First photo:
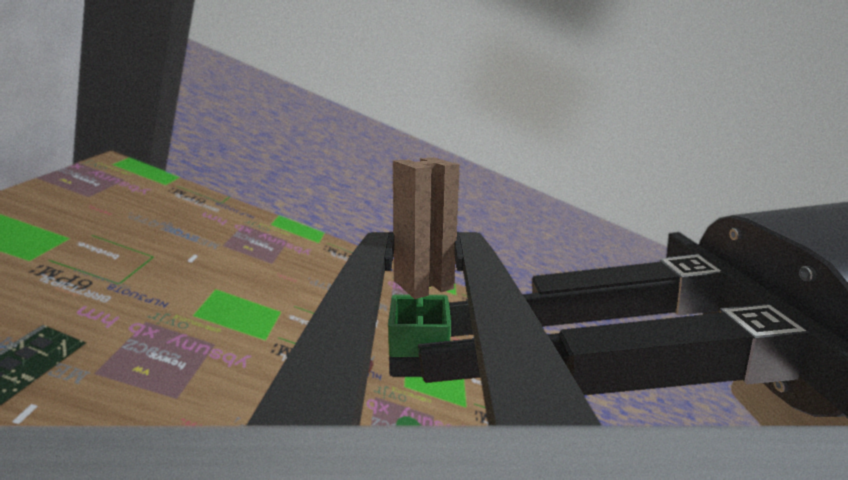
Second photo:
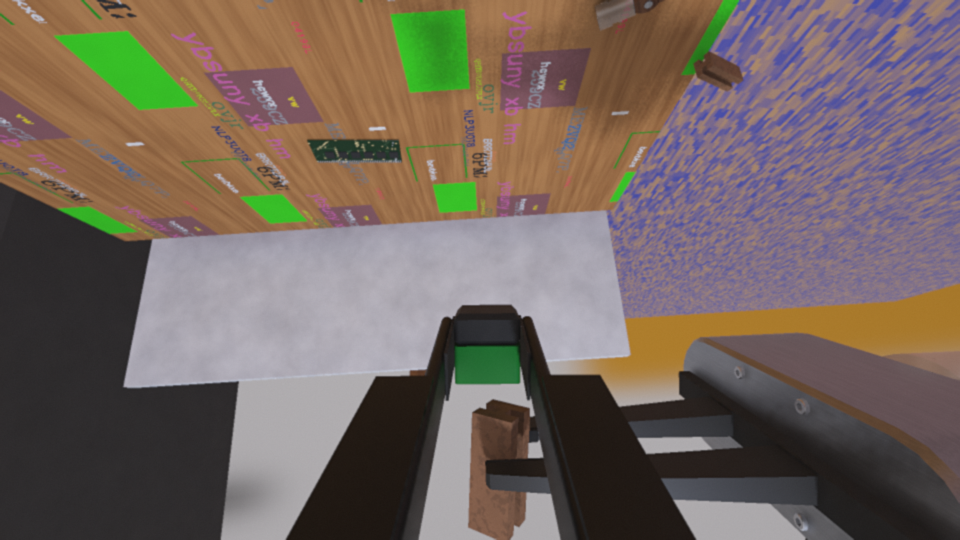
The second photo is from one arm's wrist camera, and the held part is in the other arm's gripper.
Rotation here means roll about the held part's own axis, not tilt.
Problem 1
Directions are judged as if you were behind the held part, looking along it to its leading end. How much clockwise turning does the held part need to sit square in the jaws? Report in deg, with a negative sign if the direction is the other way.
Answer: 29

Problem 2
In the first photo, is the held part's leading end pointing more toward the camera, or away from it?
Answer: Away

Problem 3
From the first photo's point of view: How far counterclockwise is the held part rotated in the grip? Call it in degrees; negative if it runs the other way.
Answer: 29

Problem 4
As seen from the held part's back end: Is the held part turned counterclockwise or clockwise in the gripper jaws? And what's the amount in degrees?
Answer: 29° counterclockwise
